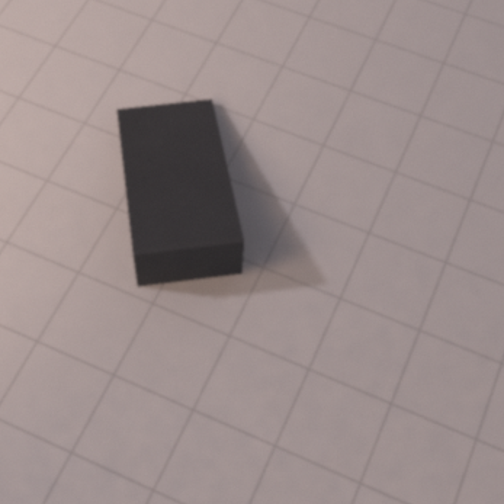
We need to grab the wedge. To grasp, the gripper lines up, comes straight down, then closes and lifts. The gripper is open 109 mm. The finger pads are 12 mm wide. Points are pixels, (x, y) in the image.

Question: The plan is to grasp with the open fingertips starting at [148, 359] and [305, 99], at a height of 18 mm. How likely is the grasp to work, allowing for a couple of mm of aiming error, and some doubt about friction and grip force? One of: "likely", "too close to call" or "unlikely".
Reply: unlikely
